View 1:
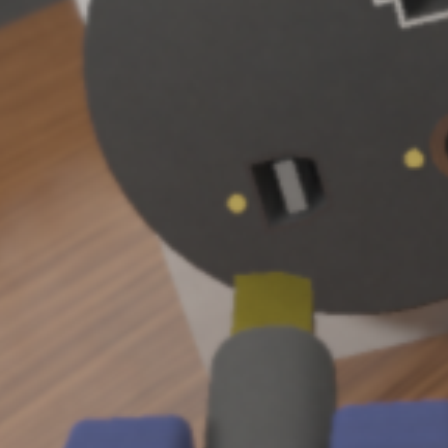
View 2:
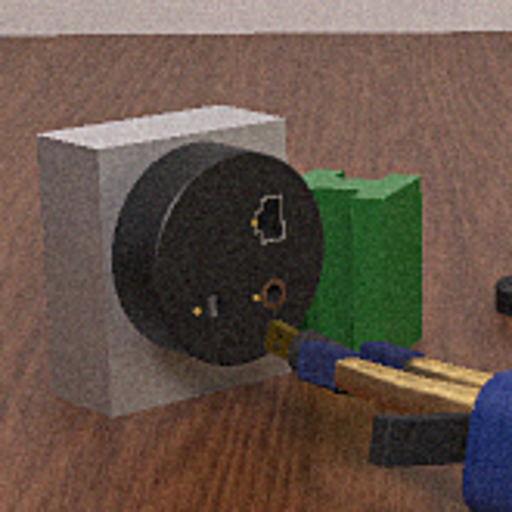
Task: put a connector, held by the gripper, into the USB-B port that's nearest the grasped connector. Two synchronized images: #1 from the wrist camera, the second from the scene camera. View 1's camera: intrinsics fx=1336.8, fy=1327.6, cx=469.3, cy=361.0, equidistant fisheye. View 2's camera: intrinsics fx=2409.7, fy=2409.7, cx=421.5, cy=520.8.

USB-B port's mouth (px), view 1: [290, 189]
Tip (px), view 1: [276, 304]
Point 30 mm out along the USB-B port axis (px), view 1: [267, 292]
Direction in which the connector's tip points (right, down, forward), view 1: [-0.10, -0.59, 0.80]
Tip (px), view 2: [275, 334]
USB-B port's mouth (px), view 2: [214, 306]
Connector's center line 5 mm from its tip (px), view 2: [286, 340]
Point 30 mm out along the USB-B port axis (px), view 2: [280, 327]
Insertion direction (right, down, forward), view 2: [-0.67, -0.25, 0.70]
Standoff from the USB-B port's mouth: 27.6 mm
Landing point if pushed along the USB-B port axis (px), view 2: [215, 315]
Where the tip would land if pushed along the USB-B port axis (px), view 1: [296, 208]
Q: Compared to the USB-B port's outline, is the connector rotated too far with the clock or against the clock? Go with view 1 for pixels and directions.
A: with
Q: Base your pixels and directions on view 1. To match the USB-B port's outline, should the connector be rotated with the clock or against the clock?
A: against
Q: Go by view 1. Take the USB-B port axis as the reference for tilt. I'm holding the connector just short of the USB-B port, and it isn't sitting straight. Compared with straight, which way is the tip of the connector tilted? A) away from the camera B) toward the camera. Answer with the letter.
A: B
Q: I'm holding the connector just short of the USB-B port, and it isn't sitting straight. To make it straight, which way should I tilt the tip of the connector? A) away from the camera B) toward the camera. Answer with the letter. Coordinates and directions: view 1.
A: A
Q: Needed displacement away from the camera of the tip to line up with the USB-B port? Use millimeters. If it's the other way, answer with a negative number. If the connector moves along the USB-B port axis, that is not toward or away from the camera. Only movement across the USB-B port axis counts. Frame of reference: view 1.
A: -2.2
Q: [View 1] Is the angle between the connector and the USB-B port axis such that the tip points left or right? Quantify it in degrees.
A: 5° left
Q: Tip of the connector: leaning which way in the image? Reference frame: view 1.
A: Left
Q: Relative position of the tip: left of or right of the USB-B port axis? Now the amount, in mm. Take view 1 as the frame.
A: 1.2 mm right
